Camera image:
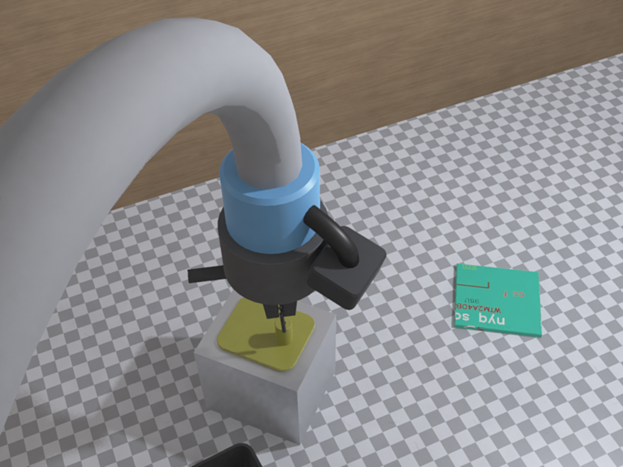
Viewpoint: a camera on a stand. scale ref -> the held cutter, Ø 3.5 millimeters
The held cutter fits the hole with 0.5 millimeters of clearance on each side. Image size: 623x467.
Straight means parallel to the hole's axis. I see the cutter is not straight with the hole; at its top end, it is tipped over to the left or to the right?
It is tipped to the left.

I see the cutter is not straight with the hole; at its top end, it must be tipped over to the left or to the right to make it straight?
It must be tipped to the right.

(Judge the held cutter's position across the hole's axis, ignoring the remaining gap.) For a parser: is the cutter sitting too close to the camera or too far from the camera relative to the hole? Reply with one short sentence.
It is too close to the camera.

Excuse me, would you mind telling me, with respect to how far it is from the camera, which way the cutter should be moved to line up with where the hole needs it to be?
Farther from the camera

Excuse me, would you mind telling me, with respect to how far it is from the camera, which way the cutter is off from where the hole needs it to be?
Too near the camera
